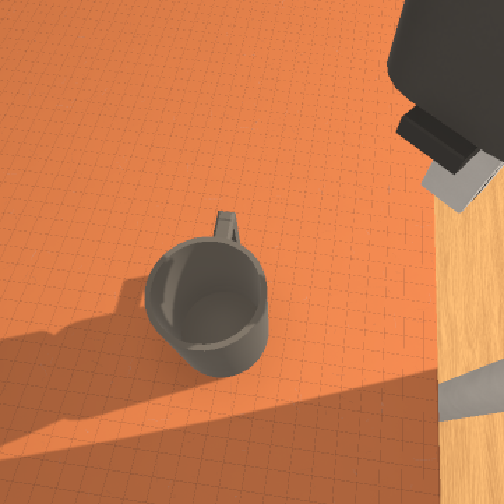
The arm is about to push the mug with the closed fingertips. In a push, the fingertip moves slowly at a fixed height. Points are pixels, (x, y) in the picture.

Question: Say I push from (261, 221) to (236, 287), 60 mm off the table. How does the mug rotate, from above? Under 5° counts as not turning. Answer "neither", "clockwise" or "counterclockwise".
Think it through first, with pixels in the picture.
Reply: In the picture, it goes mostly down.
The center of mass is at (218, 307). Projected to the push's height, it's at (215, 298).
The push's line passes right of the center of mass.
Pushing down, right of the center of mass, turns it clockwise.
Answer: clockwise
